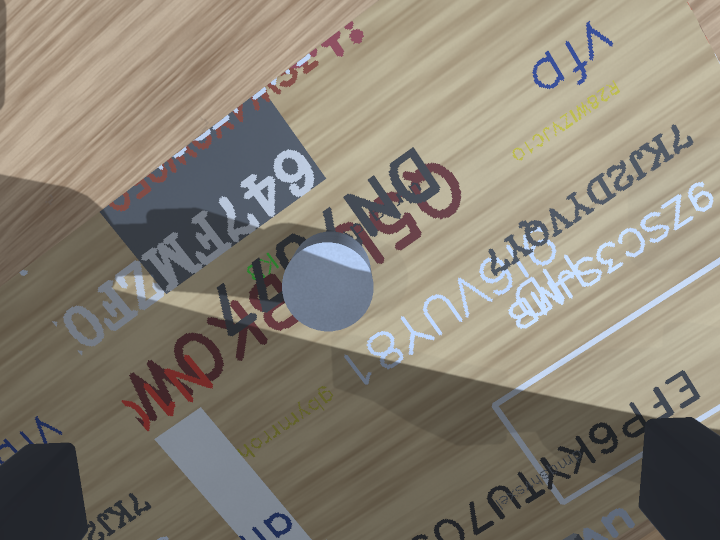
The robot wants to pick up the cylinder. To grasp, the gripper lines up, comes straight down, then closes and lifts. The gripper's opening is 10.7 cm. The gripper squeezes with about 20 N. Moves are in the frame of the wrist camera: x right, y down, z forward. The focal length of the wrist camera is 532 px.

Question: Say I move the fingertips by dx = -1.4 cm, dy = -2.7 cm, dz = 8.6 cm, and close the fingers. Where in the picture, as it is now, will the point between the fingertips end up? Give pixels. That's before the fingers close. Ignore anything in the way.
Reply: (321, 304)

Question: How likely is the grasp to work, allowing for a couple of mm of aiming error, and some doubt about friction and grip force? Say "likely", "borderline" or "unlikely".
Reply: likely

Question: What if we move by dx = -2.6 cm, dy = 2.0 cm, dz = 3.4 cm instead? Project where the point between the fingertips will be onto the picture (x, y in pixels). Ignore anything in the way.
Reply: (258, 501)

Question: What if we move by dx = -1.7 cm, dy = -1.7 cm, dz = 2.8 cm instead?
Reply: (293, 361)
